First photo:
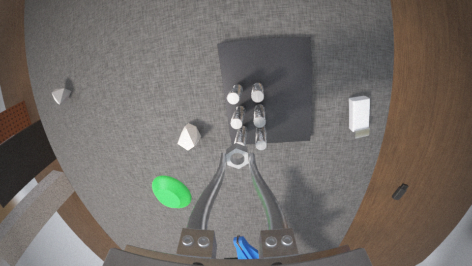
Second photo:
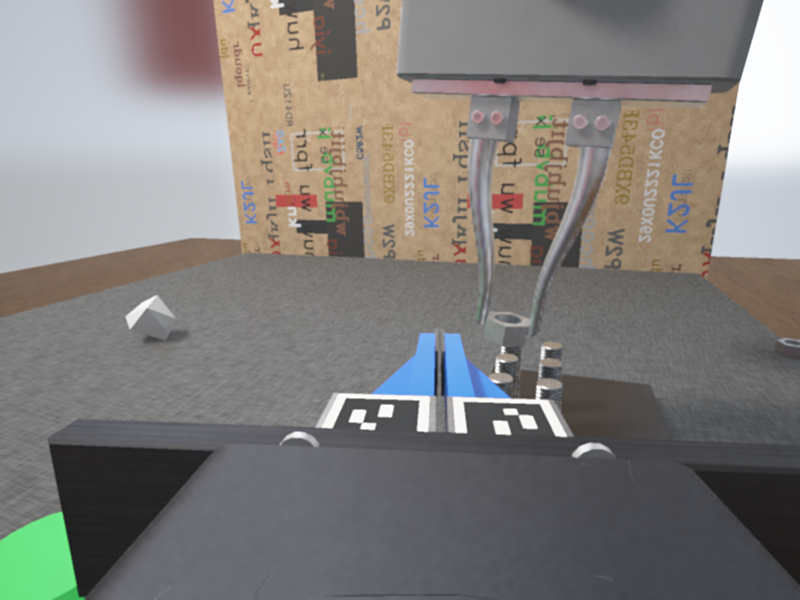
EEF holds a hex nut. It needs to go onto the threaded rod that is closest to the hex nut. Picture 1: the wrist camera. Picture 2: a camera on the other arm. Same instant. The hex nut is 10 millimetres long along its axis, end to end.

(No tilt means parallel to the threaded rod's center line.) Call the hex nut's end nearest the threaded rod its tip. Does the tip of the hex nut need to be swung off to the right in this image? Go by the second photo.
Yes.

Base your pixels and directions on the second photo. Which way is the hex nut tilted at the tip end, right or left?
Left

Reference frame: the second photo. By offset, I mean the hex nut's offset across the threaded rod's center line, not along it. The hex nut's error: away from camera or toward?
Away from the camera.

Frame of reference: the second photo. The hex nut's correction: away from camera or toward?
Toward the camera.

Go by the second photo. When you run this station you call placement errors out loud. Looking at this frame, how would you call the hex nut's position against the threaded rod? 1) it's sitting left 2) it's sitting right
2

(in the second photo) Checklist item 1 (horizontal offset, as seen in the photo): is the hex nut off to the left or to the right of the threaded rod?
Right

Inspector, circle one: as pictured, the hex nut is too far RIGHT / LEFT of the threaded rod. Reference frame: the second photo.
Right
